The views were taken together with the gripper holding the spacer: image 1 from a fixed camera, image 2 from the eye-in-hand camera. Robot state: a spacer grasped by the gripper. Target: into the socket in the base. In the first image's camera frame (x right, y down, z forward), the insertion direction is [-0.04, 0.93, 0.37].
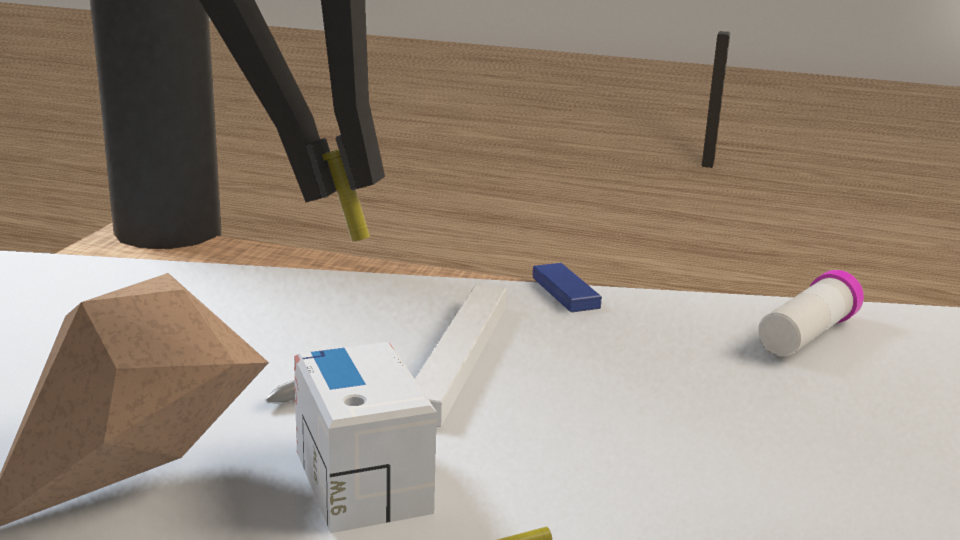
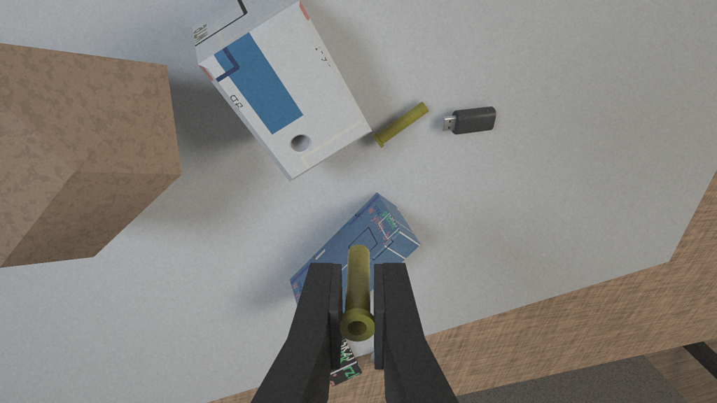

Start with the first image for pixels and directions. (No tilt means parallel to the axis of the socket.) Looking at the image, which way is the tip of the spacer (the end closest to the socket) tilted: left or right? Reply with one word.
right
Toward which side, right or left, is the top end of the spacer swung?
left
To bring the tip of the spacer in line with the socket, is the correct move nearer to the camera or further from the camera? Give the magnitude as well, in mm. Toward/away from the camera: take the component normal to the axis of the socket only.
2.9 mm further
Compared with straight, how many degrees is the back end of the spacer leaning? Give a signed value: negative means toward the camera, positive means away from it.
+13°
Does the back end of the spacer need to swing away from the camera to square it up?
No
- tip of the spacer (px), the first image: (360, 238)
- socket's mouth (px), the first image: (354, 400)
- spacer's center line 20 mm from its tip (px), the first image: (343, 180)
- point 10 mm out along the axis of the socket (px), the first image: (354, 375)
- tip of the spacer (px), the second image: (358, 253)
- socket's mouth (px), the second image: (300, 144)
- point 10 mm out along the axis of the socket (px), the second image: (306, 157)
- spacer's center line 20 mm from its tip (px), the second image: (357, 299)
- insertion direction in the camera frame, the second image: [-0.32, -0.57, 0.75]
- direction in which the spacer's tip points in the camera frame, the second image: [0.00, -0.48, 0.88]
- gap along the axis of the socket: 62.0 mm
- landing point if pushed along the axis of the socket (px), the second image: (308, 148)
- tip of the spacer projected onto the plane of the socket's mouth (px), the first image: (361, 404)
